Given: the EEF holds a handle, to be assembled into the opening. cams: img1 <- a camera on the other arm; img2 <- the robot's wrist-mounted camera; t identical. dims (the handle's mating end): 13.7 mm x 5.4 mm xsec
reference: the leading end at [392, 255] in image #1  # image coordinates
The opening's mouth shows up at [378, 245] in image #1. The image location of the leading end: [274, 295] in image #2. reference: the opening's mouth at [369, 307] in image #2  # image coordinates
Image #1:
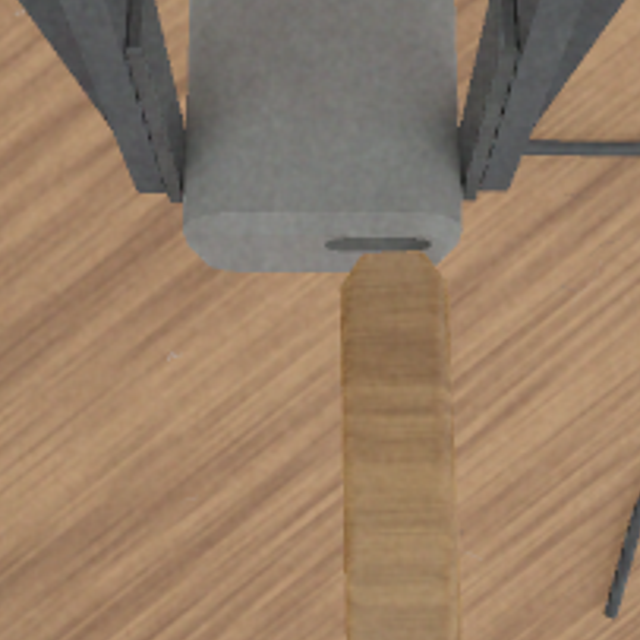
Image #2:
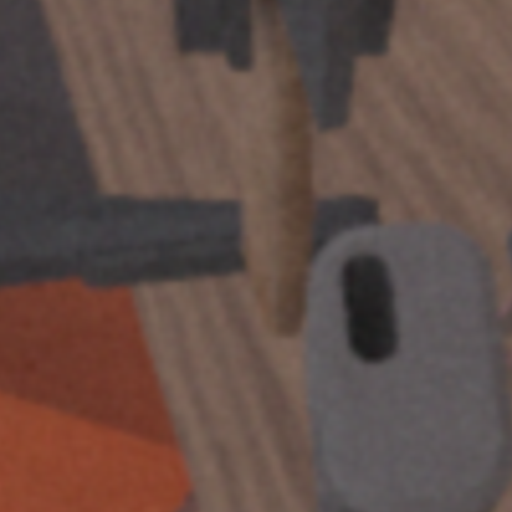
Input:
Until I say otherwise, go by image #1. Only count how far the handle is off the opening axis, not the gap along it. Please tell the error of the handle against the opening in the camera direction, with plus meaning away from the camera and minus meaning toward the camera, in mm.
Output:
-12 mm

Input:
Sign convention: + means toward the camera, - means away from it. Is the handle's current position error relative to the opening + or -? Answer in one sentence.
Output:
The error is +.

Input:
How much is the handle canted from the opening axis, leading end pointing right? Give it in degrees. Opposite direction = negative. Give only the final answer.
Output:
-1

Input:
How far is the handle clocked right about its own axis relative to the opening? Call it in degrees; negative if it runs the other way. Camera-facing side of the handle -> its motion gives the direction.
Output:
-11
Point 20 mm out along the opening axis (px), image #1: [380, 390]
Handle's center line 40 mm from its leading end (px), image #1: [402, 584]
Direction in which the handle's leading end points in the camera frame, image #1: [-0.01, -0.96, 0.27]
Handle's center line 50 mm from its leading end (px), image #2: [278, 148]
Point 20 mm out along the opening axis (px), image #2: [377, 259]
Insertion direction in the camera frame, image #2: [0.02, 0.36, 0.93]
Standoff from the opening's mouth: 5 mm
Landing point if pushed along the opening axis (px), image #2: [274, 306]
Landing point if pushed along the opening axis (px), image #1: [391, 218]
